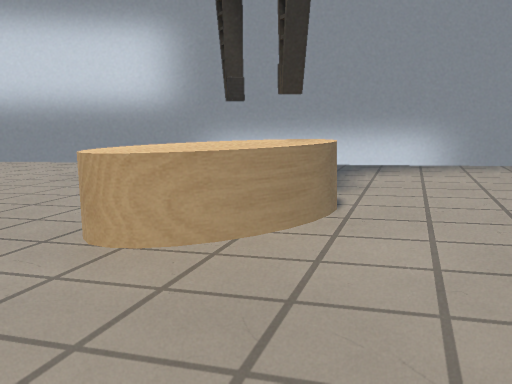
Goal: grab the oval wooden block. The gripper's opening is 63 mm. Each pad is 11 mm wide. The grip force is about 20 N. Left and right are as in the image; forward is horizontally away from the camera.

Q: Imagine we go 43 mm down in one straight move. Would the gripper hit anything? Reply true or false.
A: true
